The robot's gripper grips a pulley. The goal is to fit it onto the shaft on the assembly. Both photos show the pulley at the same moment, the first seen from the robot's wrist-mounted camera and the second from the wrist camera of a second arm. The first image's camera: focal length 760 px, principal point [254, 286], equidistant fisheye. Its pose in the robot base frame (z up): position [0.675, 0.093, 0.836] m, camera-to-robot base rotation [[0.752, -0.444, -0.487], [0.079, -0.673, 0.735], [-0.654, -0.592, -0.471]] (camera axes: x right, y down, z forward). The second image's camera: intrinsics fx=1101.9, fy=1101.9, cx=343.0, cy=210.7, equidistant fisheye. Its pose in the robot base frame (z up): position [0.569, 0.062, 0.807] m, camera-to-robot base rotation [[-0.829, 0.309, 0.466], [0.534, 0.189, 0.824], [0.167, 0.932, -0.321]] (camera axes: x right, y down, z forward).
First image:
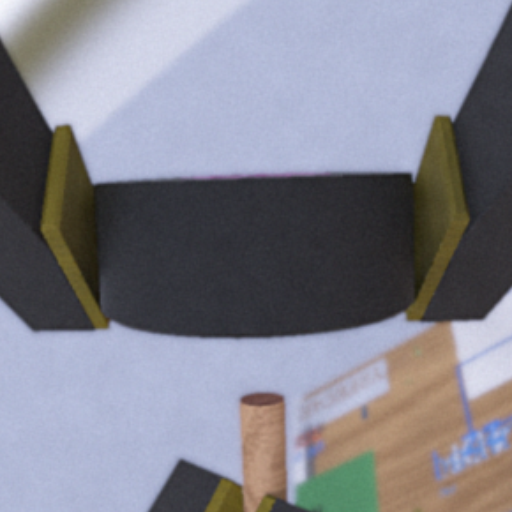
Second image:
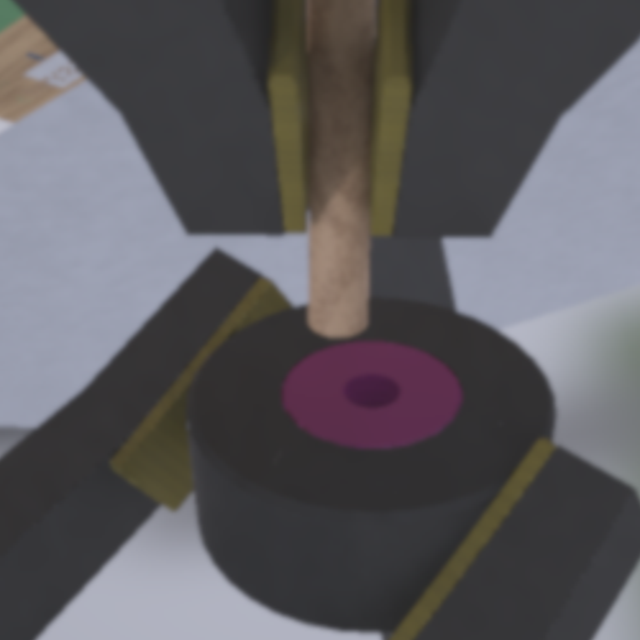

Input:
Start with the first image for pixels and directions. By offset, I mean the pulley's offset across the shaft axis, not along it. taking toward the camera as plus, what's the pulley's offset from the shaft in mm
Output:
-5.1 mm

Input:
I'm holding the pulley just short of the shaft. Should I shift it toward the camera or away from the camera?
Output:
I should shift it toward the camera.

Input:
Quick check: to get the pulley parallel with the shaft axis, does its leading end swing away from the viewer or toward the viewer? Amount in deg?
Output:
1° away
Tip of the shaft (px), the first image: [262, 398]
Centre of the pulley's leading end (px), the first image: [258, 305]
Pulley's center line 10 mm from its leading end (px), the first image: [255, 227]
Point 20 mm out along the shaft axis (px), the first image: [256, 240]
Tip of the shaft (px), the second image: [337, 321]
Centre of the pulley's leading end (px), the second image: [371, 390]
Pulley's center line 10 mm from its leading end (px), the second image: [370, 461]
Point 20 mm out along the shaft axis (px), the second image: [336, 474]
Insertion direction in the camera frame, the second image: [0.01, -0.90, -0.45]
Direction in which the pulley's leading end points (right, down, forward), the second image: [0.00, -0.89, -0.46]
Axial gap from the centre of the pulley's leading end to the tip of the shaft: 11.0 mm
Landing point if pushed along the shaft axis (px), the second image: [374, 303]
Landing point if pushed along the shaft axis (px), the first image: [261, 386]

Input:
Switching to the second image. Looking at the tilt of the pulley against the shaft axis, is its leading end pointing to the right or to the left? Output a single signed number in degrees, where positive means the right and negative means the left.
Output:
0
